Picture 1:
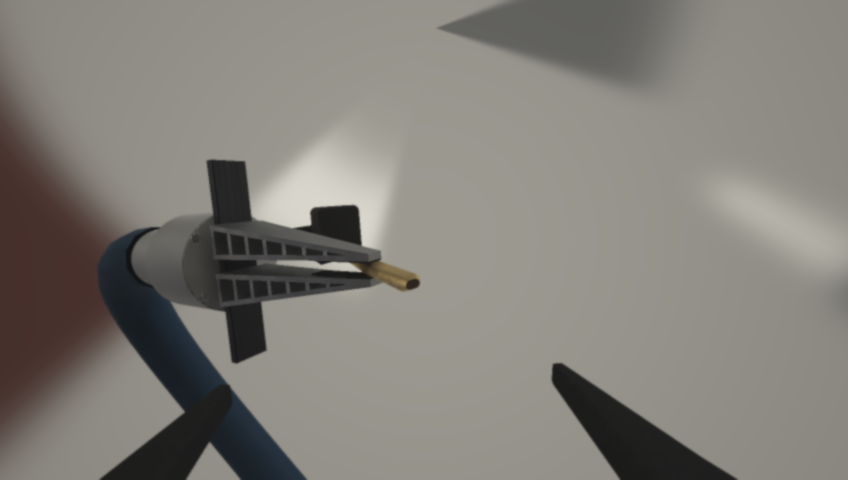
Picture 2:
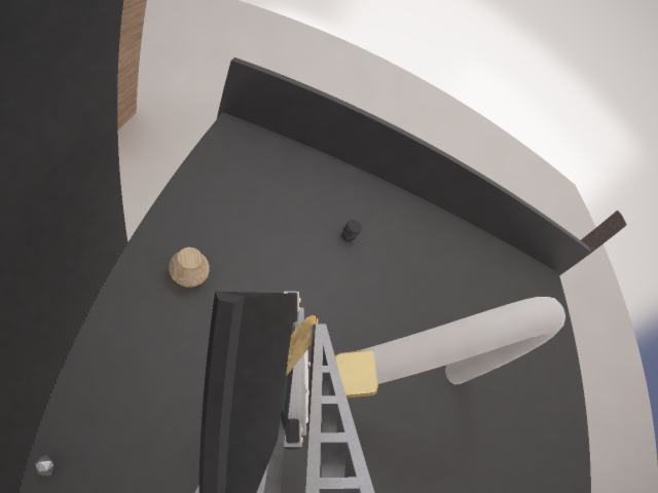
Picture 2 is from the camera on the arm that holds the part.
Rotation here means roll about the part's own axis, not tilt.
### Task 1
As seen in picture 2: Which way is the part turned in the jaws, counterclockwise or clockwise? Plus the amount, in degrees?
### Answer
Clockwise, 8°
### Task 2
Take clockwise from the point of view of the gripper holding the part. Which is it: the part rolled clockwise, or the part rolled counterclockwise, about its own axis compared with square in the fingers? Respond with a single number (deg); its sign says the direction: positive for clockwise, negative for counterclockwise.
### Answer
8
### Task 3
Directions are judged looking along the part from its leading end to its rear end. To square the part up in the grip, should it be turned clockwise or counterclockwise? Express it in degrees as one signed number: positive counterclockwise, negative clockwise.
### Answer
-8
